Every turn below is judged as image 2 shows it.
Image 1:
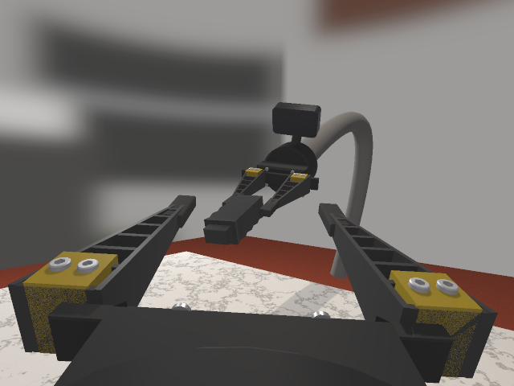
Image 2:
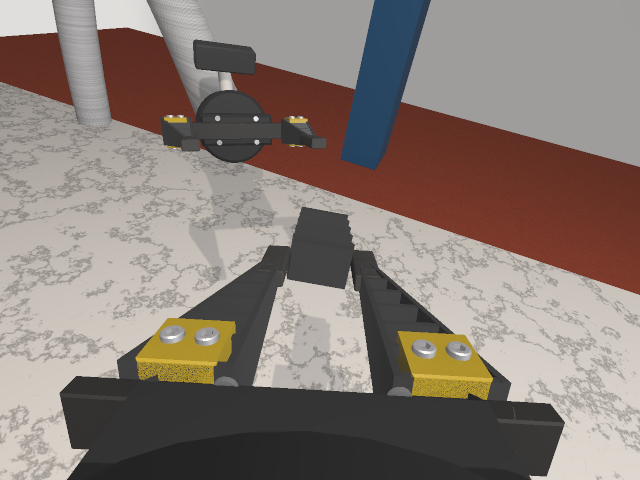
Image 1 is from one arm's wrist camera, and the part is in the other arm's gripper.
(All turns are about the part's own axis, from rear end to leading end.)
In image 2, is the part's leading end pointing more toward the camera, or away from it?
Away
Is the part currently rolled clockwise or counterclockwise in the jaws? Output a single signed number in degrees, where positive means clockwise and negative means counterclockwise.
7
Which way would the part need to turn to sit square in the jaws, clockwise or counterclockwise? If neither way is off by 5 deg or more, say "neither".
Counterclockwise
